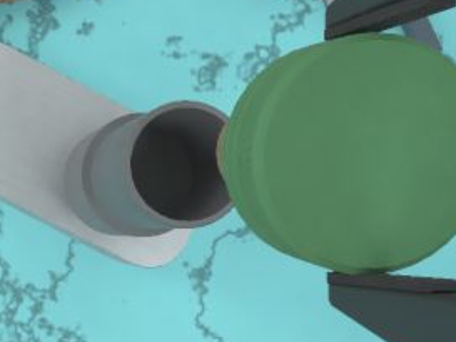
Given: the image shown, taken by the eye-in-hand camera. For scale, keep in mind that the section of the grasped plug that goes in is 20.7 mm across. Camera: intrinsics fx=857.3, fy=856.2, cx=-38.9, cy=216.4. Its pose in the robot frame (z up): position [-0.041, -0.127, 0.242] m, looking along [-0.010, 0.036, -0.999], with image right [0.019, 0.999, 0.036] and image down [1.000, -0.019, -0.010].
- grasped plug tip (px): (266, 151)
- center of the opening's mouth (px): (187, 164)
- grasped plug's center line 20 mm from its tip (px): (325, 153)
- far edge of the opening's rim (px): (242, 151)
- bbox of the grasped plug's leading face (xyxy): [216, 100, 316, 201]
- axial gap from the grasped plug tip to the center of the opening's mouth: 0.0279 m
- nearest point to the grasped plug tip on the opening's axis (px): (240, 151)
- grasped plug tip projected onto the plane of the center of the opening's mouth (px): (209, 164)
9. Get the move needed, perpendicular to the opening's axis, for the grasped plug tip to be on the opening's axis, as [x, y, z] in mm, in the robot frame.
[0.0, -4.2, 0.0]
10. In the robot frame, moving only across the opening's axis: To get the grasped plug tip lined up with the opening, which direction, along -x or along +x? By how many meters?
0.0000 m
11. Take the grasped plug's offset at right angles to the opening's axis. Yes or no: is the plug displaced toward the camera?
No
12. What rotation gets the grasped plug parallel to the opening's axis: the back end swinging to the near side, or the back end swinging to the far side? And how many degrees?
1.3° to the far side
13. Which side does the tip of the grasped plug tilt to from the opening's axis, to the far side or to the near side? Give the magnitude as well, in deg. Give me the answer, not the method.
1.3° to the far side
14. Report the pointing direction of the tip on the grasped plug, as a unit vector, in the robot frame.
[-0.10, 0.00, -0.99]
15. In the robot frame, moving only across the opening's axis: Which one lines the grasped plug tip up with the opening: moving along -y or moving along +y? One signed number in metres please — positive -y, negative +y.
0.0042
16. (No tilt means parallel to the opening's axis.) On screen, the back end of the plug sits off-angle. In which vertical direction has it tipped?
Down
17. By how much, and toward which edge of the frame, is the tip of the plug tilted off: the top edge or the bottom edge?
5.7° toward the top edge
